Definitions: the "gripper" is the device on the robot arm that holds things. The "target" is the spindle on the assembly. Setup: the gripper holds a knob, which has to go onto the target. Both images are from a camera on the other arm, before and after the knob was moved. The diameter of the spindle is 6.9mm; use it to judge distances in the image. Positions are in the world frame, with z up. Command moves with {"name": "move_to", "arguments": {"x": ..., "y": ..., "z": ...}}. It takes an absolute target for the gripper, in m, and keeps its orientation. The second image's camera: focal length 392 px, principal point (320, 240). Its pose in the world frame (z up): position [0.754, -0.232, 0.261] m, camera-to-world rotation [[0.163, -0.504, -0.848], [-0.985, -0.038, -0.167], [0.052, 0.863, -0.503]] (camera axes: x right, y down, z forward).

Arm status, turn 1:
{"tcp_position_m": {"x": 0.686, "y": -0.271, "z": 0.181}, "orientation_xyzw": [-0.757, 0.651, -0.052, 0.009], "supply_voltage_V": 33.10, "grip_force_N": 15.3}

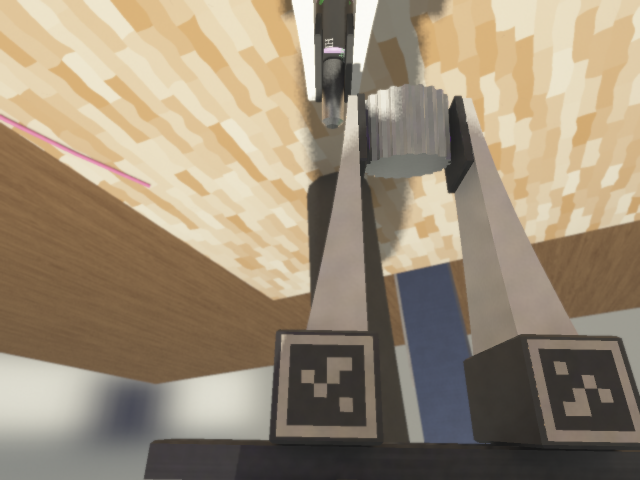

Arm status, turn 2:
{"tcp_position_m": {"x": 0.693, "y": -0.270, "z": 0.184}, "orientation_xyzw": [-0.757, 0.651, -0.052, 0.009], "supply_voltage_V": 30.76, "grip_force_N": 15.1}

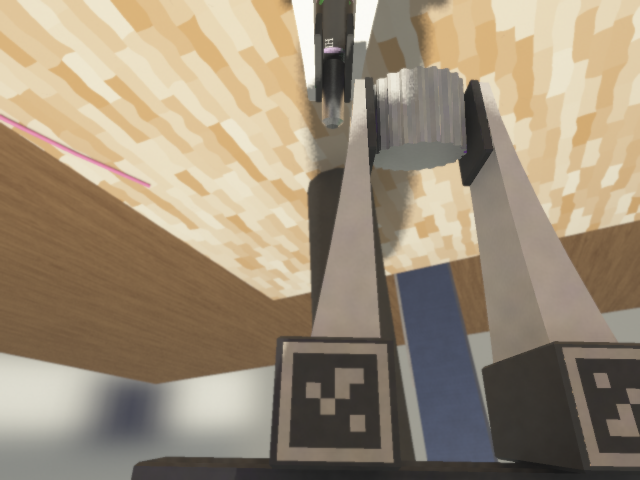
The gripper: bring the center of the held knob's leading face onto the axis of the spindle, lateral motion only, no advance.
{"name": "move_to", "arguments": {"x": 0.665, "y": -0.256, "z": 0.171}}
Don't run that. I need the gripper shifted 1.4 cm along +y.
{"name": "move_to", "arguments": {"x": 0.693, "y": -0.256, "z": 0.184}}
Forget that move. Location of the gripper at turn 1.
{"x": 0.686, "y": -0.271, "z": 0.181}
